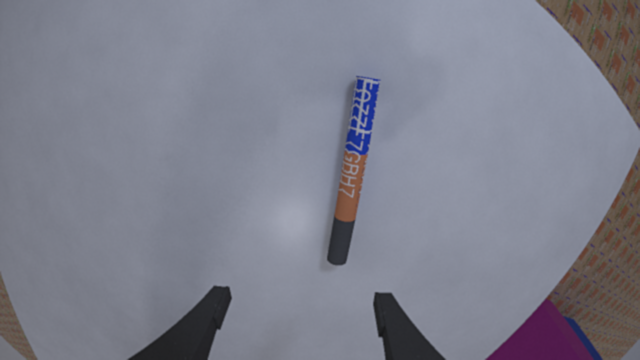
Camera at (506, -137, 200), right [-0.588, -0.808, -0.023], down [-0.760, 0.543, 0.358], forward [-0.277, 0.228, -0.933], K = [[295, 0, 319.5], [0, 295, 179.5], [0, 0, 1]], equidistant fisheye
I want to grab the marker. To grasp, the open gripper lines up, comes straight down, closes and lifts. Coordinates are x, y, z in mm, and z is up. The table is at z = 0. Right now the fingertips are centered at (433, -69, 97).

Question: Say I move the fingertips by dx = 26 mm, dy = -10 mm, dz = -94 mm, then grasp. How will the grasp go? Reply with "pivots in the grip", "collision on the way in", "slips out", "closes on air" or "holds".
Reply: collision on the way in

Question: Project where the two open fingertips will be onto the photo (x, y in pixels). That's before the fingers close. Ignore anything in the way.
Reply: (253, 174) and (348, 176)

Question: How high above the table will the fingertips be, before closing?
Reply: 4 mm
